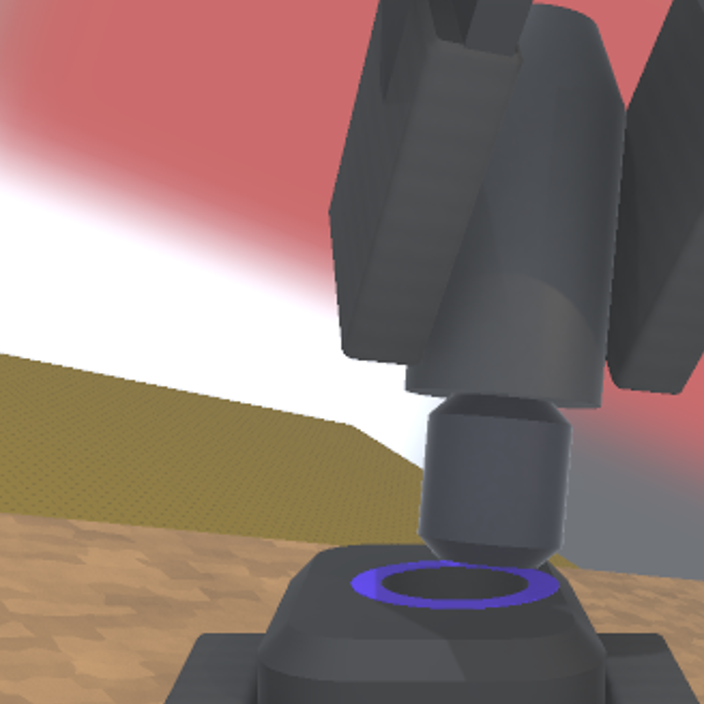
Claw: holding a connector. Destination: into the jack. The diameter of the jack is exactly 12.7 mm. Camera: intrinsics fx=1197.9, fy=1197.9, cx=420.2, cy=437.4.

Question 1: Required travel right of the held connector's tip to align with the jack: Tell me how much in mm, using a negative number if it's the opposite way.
-2.8
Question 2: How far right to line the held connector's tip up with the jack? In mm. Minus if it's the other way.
-2.8
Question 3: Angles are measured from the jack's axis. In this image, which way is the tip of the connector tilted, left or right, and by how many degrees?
Left, 5 degrees
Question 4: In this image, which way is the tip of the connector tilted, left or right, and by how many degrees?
Left, 5 degrees
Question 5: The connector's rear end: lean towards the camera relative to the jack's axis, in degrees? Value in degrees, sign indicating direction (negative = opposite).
-8
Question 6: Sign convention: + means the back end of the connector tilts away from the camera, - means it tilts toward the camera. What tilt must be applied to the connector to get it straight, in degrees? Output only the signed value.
-8
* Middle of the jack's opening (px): x=454, y=582
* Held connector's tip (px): x=487, y=562
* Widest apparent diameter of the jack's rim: 148 px
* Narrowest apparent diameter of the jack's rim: 34 px
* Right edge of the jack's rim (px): x=529, y=583
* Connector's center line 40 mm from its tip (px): x=528, y=98
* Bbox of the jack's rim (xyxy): [381, 567, 529, 600]
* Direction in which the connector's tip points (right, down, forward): [-0.09, 1.00, -0.02]
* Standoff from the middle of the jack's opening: 1.7 mm
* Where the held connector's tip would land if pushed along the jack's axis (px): x=487, y=581
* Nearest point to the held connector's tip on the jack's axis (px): x=455, y=563
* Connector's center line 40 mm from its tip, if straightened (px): x=490, y=81
